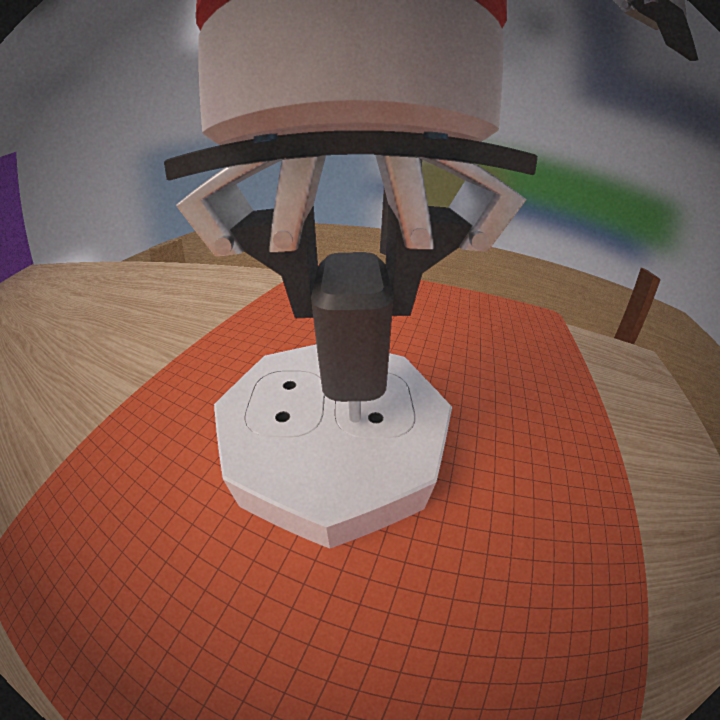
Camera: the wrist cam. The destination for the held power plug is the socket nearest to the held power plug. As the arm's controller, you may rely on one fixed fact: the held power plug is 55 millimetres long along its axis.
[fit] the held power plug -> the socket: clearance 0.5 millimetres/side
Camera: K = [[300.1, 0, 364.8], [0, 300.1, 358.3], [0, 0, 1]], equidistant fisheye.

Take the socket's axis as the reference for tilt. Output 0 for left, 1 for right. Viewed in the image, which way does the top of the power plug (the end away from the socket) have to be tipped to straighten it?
1
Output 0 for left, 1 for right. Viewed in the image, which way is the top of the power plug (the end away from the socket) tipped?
0
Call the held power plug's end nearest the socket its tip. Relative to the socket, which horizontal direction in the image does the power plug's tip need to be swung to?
Left
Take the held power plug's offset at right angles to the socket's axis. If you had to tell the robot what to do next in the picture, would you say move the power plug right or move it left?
I'd say move it right.
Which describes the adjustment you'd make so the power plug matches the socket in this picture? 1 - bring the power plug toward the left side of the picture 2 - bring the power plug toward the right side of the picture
2
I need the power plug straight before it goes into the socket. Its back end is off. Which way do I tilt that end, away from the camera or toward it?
Away from the camera.
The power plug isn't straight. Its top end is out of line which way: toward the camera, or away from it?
toward
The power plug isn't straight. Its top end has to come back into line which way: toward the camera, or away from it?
away
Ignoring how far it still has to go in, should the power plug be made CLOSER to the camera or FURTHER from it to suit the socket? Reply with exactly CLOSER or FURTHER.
FURTHER
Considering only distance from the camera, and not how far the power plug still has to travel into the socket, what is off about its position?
It is too close to the camera
